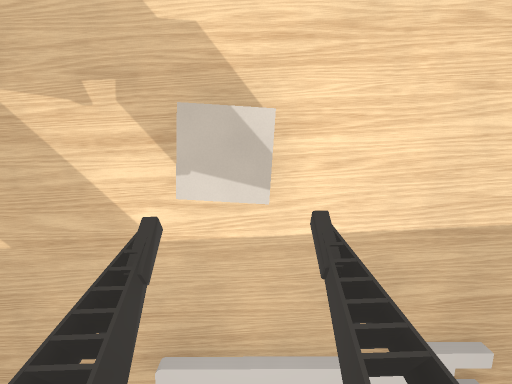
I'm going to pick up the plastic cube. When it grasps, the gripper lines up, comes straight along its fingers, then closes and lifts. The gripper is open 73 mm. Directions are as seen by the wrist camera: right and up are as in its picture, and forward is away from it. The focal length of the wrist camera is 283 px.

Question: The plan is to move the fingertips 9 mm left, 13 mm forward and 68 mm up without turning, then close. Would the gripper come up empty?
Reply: No

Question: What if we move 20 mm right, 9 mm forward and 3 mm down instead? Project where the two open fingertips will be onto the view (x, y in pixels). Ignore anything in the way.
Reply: (204, 227) and (345, 222)

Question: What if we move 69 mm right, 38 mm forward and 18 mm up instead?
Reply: (292, 188) and (409, 183)
